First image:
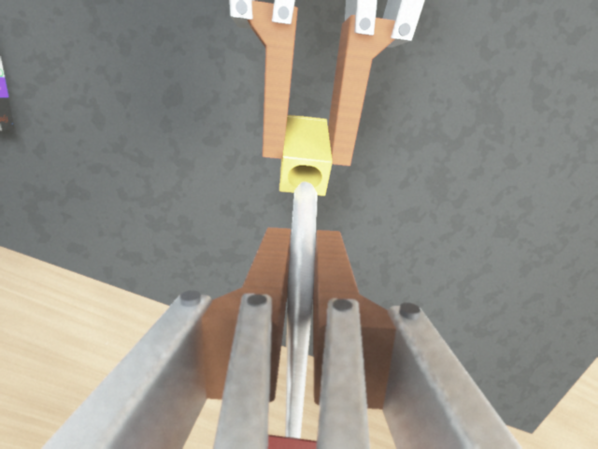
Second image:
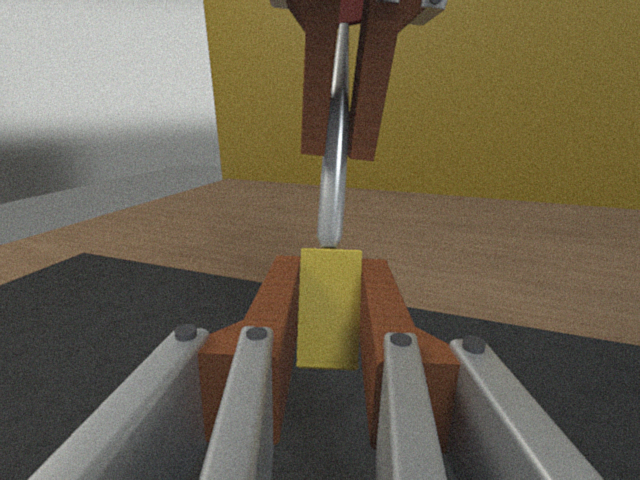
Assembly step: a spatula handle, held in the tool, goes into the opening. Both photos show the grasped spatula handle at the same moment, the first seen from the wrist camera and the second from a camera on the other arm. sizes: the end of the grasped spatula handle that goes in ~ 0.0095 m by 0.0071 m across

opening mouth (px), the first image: (304, 177)
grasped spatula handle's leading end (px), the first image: (306, 185)
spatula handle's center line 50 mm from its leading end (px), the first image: (300, 291)
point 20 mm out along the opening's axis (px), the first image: (305, 207)
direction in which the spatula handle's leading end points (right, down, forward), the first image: [0.05, -0.79, 0.61]
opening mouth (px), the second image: (331, 249)
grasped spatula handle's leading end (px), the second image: (328, 247)
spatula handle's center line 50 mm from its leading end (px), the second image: (337, 122)
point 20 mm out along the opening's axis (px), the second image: (333, 193)
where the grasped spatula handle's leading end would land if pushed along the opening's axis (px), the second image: (328, 250)
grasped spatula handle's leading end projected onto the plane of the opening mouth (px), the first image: (306, 184)
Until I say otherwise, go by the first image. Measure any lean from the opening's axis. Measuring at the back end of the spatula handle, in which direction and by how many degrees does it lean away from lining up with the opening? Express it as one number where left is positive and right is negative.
+4°
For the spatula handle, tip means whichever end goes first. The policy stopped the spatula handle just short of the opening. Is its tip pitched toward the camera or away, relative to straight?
Its tip is pitched toward the camera.
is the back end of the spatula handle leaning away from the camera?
yes
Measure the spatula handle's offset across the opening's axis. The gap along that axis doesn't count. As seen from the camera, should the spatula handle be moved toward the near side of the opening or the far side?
near
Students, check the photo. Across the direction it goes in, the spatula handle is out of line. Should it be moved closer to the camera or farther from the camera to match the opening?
Closer
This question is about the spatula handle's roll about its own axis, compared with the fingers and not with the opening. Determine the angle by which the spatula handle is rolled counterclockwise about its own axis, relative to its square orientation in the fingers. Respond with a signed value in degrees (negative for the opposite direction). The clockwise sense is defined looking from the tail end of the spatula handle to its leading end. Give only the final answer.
-23
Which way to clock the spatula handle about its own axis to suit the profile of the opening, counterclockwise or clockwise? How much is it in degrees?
counterclockwise, 18°
